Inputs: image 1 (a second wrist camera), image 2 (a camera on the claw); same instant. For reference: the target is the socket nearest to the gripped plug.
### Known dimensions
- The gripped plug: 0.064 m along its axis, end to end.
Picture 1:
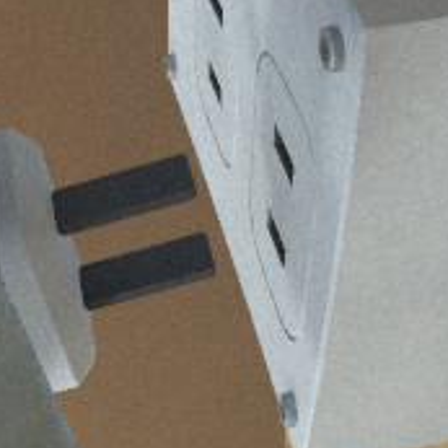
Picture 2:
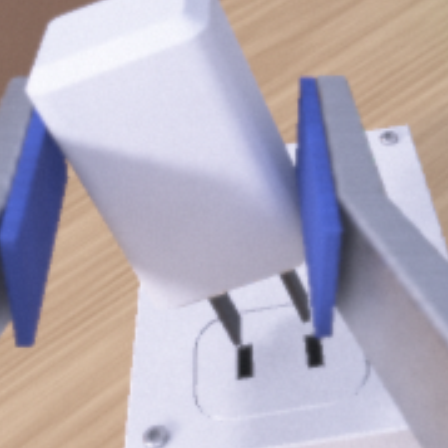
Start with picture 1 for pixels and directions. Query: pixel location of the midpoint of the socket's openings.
(279, 197)
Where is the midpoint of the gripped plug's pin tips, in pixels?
(202, 215)
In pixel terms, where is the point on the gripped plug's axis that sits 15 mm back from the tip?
(76, 250)
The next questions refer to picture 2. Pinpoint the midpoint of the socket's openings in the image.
(279, 355)
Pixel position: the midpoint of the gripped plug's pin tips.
(272, 321)
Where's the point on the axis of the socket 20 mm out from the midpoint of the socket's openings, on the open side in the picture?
(261, 273)
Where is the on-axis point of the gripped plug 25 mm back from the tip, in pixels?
(216, 215)
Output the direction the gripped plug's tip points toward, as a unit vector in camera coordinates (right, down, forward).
[0.35, 0.82, 0.46]
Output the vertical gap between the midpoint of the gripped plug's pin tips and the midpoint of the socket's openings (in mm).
9.5
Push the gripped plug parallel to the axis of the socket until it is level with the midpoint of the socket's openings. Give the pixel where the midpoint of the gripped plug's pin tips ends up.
(280, 360)
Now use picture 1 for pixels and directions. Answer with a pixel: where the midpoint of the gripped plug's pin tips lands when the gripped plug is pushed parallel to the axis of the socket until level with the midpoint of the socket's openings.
(282, 202)
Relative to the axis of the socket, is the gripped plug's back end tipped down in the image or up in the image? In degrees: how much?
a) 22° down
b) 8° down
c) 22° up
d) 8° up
b
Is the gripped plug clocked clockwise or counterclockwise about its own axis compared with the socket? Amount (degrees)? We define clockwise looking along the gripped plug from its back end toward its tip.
0°
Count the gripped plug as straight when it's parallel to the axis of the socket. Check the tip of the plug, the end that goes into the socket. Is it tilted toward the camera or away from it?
Toward the camera
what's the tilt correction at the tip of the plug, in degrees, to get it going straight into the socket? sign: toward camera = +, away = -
-9°
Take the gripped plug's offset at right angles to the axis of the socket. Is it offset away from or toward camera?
Toward
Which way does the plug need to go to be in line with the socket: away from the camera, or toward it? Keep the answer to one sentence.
It needs to go away from the camera.
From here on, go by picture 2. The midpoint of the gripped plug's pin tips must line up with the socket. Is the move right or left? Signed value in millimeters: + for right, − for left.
0.0
